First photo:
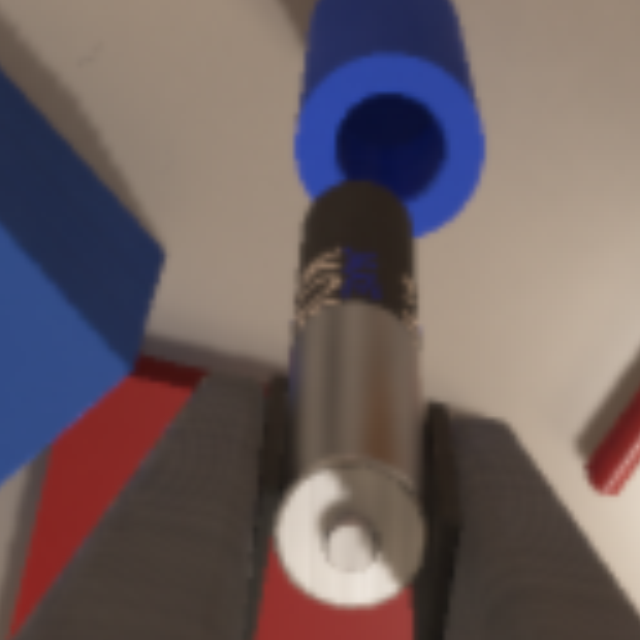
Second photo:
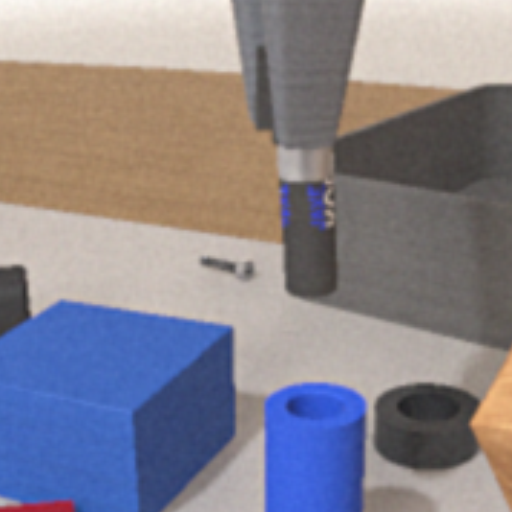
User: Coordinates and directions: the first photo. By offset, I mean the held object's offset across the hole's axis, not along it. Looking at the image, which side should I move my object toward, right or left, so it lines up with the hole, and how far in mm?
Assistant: Right, 3 mm
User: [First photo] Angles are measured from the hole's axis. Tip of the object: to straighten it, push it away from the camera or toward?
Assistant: Away
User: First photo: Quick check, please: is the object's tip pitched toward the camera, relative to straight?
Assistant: Yes
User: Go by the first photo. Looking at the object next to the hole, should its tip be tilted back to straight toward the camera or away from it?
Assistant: Its tip should be tilted back away from the camera.
